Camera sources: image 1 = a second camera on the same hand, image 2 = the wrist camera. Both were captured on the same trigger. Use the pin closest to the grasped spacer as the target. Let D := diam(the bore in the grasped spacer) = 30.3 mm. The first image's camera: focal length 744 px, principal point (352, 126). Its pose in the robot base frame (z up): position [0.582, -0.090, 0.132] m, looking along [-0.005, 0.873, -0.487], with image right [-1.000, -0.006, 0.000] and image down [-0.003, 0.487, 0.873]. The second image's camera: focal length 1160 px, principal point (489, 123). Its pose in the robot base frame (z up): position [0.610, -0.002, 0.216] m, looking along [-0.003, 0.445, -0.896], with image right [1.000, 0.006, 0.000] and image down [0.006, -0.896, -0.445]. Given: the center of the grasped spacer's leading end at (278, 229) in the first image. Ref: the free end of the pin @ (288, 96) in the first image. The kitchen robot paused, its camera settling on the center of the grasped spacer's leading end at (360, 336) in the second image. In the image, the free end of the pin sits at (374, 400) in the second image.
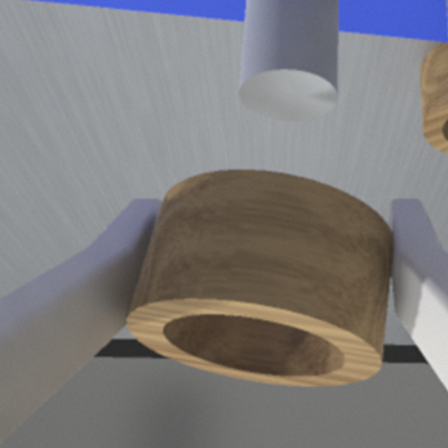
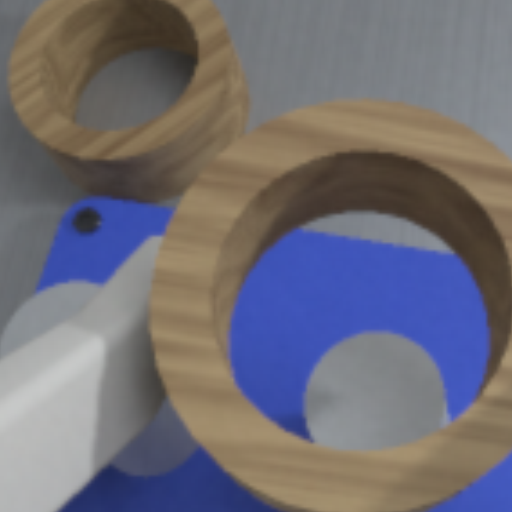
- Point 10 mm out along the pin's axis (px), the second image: (367, 382)
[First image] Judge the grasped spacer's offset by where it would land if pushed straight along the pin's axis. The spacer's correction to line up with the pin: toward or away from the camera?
Toward
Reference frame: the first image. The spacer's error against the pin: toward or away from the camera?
Away
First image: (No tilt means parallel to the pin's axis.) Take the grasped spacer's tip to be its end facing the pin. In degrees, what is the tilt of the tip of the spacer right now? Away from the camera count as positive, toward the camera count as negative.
+4.1°
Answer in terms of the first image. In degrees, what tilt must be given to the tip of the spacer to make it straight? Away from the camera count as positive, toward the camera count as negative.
-4.1°
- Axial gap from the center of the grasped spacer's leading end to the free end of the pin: 27.3 mm
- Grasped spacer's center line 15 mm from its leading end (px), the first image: (262, 308)
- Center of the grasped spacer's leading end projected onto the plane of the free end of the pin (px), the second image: (380, 392)
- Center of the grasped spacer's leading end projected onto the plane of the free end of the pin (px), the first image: (285, 99)
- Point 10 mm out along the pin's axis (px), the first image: (286, 141)
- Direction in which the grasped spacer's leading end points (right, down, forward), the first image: [0.13, -0.82, 0.55]
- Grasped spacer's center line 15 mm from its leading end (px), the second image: (363, 308)
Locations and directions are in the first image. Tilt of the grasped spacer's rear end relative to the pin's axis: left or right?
Left
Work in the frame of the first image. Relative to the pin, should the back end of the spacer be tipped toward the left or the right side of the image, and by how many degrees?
Toward the right side, 7.7 degrees
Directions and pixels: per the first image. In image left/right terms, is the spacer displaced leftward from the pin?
Yes
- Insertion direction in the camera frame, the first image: [0.00, -0.87, 0.49]
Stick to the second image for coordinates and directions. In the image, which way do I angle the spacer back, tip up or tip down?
Tip down
